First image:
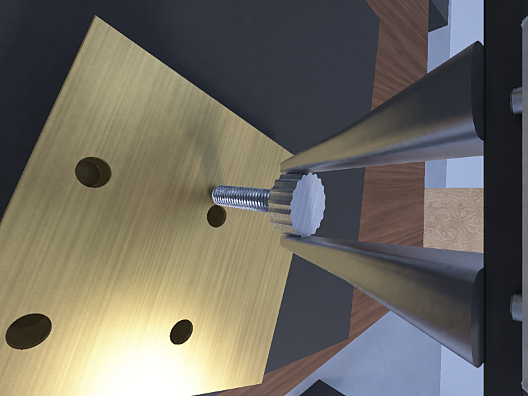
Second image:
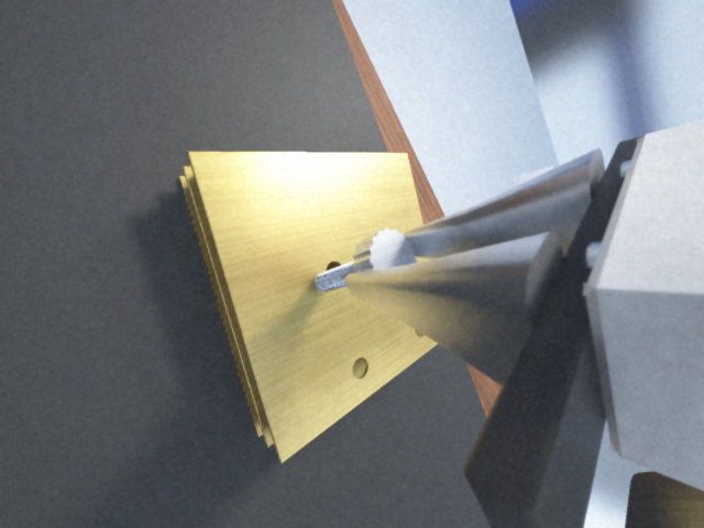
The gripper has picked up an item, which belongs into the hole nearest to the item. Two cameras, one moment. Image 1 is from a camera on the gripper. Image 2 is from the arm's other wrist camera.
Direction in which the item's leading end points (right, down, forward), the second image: [-0.59, 0.21, 0.78]
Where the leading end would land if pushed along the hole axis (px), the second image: (321, 282)
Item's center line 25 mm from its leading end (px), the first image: (257, 199)
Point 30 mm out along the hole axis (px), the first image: (257, 221)
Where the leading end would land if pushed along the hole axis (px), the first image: (217, 195)
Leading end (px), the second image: (323, 282)
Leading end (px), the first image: (219, 195)
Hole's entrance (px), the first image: (216, 216)
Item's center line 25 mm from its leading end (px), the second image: (352, 273)
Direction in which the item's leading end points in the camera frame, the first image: [-0.75, -0.10, 0.65]
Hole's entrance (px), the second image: (335, 271)

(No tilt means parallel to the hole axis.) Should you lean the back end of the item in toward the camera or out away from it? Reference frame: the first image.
toward

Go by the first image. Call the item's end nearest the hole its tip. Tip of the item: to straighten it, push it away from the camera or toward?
Away

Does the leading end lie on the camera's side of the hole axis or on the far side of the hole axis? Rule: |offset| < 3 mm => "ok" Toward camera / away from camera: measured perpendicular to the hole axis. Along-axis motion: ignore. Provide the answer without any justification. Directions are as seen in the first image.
ok
